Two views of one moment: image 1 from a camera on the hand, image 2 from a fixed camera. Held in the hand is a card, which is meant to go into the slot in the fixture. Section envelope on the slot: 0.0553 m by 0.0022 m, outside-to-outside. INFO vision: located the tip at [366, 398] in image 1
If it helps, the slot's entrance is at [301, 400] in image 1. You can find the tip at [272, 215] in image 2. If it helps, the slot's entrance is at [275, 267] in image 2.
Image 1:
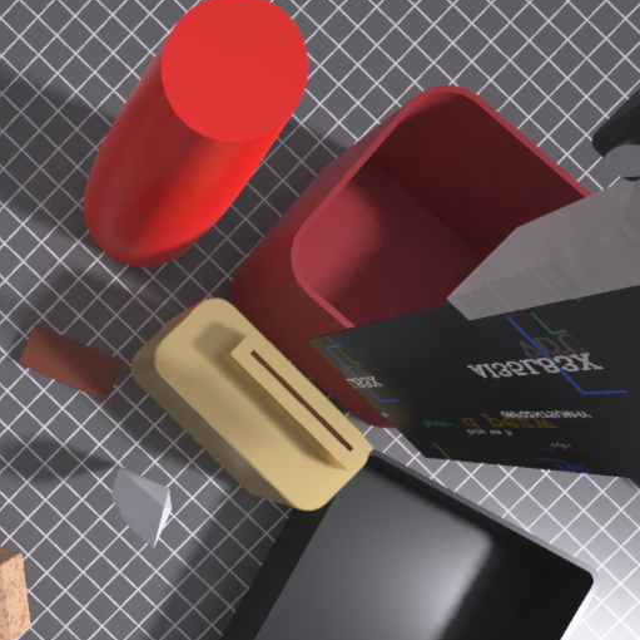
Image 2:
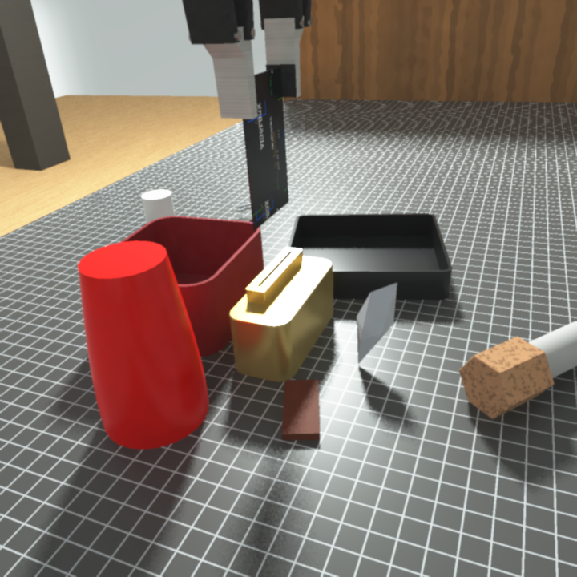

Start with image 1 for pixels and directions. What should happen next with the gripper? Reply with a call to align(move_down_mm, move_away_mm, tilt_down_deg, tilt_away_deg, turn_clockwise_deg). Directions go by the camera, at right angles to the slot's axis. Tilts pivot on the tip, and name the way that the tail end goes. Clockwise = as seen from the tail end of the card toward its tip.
align(-0.2, -0.1, 0, -1, 0)
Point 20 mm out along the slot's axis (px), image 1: [333, 399]
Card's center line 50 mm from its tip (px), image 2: [266, 136]
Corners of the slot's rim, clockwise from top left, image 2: [289, 251], [292, 251], [260, 286], [257, 286]
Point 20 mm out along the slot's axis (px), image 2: [273, 240]
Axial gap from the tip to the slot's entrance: 37.4 mm
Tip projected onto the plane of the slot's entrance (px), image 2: [276, 267]
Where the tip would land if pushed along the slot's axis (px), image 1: [302, 401]
